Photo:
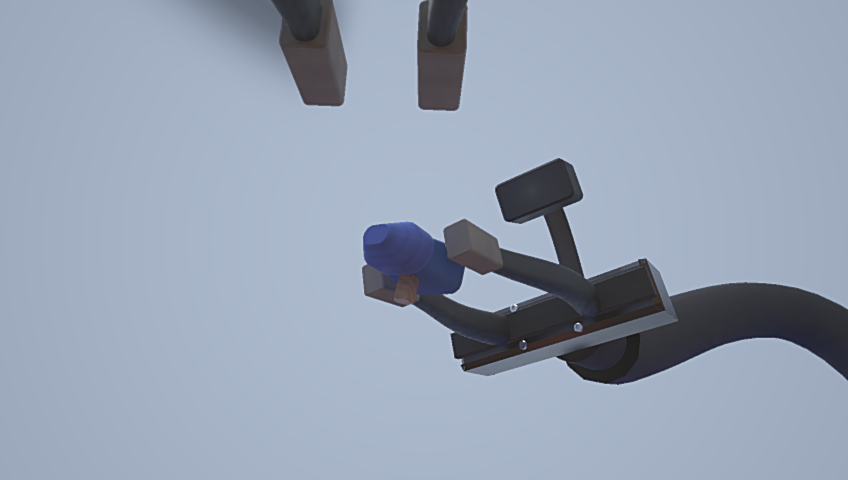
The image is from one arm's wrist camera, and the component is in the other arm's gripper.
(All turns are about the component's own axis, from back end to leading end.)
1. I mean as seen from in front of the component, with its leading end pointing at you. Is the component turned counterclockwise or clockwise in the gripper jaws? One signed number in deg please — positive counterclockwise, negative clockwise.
-19
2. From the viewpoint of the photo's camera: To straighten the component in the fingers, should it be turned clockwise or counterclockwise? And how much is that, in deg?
19° counterclockwise
